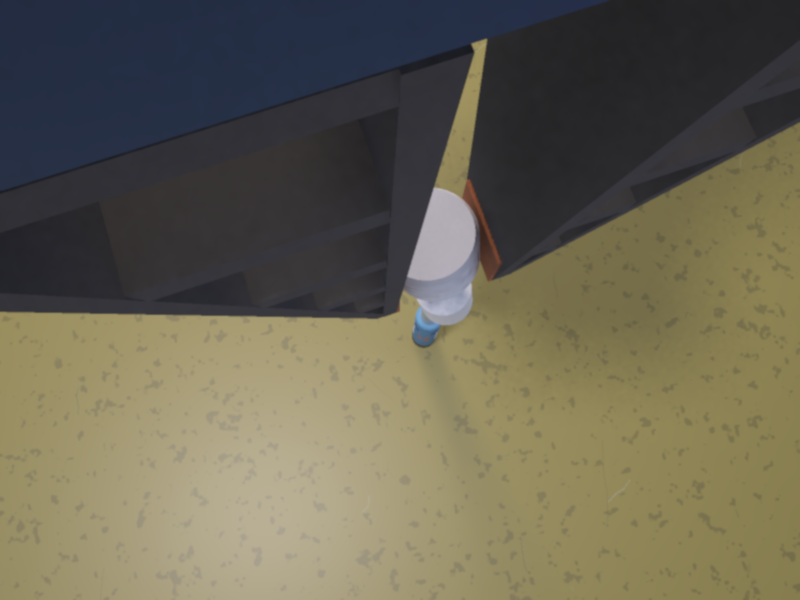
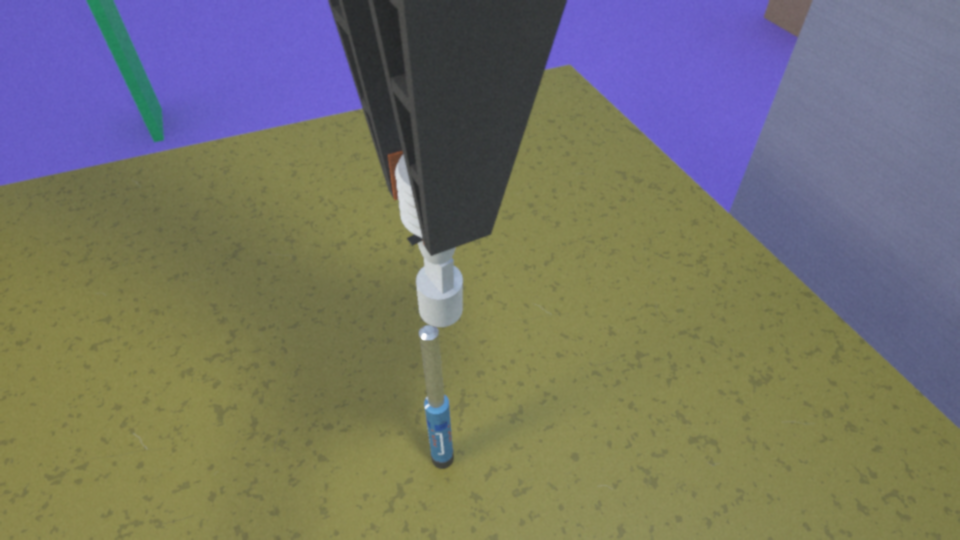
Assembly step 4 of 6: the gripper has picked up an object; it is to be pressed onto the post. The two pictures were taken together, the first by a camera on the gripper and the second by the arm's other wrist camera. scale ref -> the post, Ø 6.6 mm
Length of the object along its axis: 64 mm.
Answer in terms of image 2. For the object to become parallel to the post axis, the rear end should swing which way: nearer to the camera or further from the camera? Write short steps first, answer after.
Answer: If it were straight, the object would be seen about 40° from end-on
It's seen about 33° from end-on
Its rear end leans 40 - 33 = 7° nearer to the camera, so its bottom points further from the camera
So: further

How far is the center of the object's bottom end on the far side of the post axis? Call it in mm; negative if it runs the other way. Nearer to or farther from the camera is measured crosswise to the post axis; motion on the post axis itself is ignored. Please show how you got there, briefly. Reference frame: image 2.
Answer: Image 2: bottom at (440, 309), post at (428, 330)
Image 1: bottom at (446, 299), post at (437, 288)
Let g be the gap along the axis, d the offset away from image 2's camera, and s the offset to the right in image 2
s ≈ 4.8 mm
In image 2 it looks 6.4 mm out along the axis: 0.62 g + 0.79 d - 0.02 s = 6.4
In image 1 it looks 3.1 mm across the axis (right is positive): 0.96 d + 0.27 s = 3.1
Solving: g = 8.1 mm, d = 1.9 mm
So: 1.9

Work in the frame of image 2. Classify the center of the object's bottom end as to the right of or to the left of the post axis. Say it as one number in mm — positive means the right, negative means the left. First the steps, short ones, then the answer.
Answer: Bottom at (440, 309), post at (428, 330)
Gap along the axis ≈ 8.1 mm
Pushed straight on, it lands at (442, 324)
Its miss has a component of 14.2 px to the right
Scale that way ≈ 2.98 px/mm
Offset = 14.2 / 2.98 = 4.8 mm
So: 4.8
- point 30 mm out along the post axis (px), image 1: (445, 262)
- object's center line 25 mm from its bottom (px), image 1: (440, 280)
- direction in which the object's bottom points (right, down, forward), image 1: [0.12, 0.18, 0.98]
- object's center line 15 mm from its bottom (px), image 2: (439, 282)
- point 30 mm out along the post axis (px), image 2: (421, 268)
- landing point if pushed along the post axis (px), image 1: (444, 305)

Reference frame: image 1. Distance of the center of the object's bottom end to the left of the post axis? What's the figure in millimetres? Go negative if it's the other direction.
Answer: -1.7

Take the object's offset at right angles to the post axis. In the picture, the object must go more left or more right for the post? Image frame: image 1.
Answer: More left
